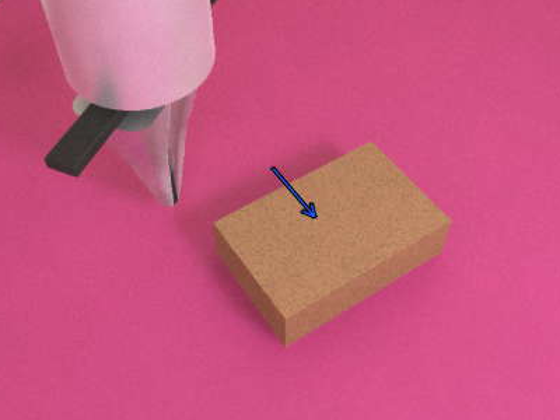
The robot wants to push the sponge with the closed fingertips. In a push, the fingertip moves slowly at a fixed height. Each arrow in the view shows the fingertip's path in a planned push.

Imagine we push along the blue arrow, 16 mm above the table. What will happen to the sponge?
It slides along with almost no turn.
